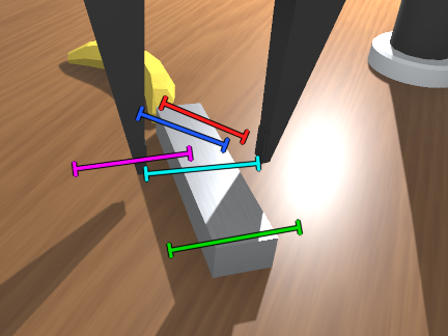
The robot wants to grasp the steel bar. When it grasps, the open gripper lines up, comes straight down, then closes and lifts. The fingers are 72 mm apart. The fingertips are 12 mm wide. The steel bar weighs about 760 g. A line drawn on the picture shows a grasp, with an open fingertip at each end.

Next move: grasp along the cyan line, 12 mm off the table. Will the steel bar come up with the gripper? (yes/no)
yes
